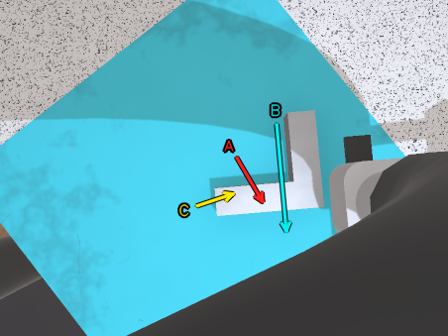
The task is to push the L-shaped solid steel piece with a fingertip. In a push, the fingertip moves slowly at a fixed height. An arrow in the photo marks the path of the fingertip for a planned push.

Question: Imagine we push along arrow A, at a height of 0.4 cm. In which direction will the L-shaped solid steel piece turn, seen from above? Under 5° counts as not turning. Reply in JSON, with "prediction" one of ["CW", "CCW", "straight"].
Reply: {"prediction": "CCW"}
